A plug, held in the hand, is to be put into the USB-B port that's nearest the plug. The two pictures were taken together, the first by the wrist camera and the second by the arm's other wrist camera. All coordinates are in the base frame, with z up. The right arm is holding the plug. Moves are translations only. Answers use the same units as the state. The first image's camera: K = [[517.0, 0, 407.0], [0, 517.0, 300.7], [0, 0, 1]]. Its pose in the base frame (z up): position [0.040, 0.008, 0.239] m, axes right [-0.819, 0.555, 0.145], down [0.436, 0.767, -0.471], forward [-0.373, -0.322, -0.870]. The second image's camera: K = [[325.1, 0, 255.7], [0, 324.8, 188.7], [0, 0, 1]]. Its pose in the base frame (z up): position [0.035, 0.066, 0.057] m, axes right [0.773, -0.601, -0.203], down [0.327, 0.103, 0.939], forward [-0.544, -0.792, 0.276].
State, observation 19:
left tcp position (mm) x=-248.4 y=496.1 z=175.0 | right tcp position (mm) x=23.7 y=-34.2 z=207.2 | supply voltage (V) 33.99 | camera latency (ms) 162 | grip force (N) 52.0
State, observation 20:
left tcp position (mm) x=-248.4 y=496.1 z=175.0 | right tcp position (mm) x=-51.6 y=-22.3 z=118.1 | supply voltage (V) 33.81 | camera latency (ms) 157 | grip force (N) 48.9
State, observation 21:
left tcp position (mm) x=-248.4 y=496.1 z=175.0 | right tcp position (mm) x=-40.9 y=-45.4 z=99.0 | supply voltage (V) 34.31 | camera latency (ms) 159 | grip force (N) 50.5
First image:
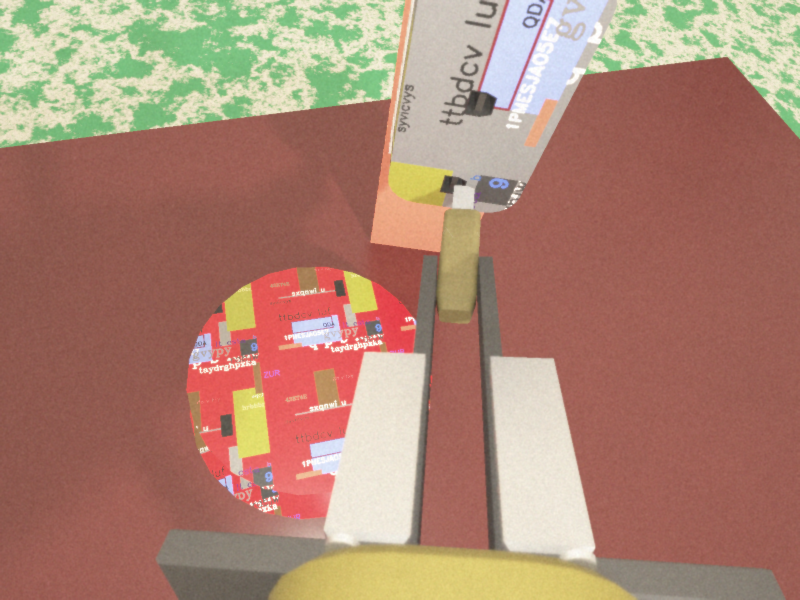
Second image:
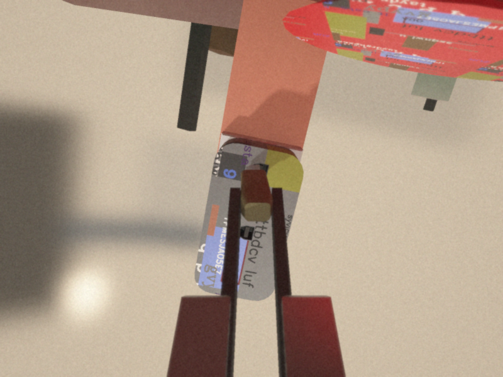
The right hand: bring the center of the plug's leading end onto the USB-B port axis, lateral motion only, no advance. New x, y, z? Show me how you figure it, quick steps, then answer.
Now at x=-40.9 y=-45.4 z=99.0
Move by x=3.1 y=-2.4 z=-0.2
x: -40.9 + 3.1 = -37.8
y: -45.4 - 2.4 = -47.8
z: 99.0 - 0.2 = 98.8
Final answer: x=-37.8 y=-47.8 z=98.8

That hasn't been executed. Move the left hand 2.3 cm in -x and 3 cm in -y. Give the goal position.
x=-271.4 y=466.1 z=175.0
